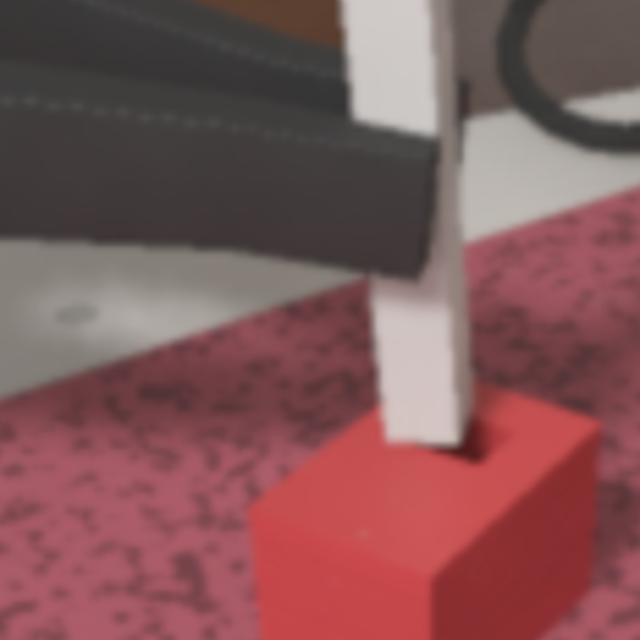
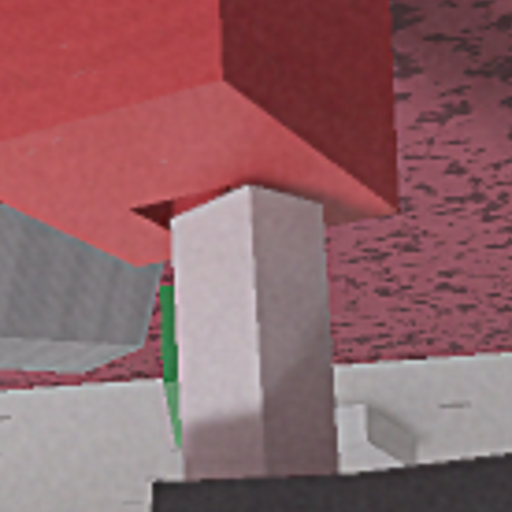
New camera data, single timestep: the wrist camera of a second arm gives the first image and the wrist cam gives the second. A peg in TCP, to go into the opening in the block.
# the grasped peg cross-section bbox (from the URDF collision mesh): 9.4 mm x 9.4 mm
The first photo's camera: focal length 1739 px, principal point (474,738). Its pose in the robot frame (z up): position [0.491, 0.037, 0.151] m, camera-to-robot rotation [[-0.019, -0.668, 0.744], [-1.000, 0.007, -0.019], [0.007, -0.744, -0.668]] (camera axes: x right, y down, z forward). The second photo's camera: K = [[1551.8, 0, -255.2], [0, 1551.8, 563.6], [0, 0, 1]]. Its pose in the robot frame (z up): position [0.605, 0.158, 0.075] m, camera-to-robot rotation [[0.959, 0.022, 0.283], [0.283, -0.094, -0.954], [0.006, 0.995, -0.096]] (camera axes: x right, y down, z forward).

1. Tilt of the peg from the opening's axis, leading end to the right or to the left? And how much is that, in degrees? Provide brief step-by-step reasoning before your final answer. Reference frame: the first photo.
Leading end at (429,422)
50 mm back along its center line: (400,41)
If it were straight, that would be at (425,37)
The difference has a component of 24.9 px to the left
At about 8.97 px/mm, that's 24.9 / 8.97 = 2.8 mm
Its rear end leans asin(2.8 / 50) = 3° that way, so its leading end points to the right
=> right, 3 deg
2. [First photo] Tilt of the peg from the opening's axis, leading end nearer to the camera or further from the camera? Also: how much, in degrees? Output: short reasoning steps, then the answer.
If it were straight, the peg would be seen about 58° from end-on
It's seen about 57° from end-on
Its rear end leans 58 - 57 = 1° nearer to the camera, so its leading end points further from the camera
=> further, 1 deg
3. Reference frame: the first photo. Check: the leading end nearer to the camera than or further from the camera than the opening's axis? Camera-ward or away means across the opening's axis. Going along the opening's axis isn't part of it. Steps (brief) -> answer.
The first photo: leading end at (429,422), opening at (466,438)
The second photo: leading end at (245,211), opening at (199,210)
Let g be the gap along the axis, d the offset away from the first photo's camera, and s the offset to the right in the first photo
s ≈ -4.7 mm
In the first photo it looks 2.1 mm out along the axis: 0.85 g + 0.53 d + 0.01 s = 2.1
In the second photo it looks 4.1 mm across the axis (right is positive): 0.83 d - 0.55 s = 4.1
Solving: g = 1.4 mm, d = 1.8 mm
=> further
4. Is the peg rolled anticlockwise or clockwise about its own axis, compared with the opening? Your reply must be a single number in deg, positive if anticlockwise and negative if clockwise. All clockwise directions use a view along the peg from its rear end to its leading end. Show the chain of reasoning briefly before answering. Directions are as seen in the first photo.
Across its leading end, its midline runs from (395,419) to (464,424)
Matched to the opening, that would run from (400,412) to (460,431)
So it's rolled about 20° anticlockwise
=> +20
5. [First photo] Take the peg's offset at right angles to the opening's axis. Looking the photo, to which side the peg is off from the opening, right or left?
Left
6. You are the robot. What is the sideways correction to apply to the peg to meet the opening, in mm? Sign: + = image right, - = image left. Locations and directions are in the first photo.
+4.7 mm
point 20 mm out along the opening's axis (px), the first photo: (466,300)
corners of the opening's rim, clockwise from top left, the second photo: (128,209), (228,185), (270,212), (173,233)
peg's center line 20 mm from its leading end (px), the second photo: (257,424)
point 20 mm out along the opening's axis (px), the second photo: (207,419)
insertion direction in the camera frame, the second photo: [-0.01, -1.00, 0.10]
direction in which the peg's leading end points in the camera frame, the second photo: [0.00, -0.99, 0.15]
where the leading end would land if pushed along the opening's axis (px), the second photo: (245,196)
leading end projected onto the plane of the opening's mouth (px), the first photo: (430,431)
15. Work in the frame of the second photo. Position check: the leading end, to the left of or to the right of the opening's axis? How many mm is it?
right, 4.1 mm
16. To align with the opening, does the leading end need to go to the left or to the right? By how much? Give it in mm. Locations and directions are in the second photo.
left, 4.1 mm
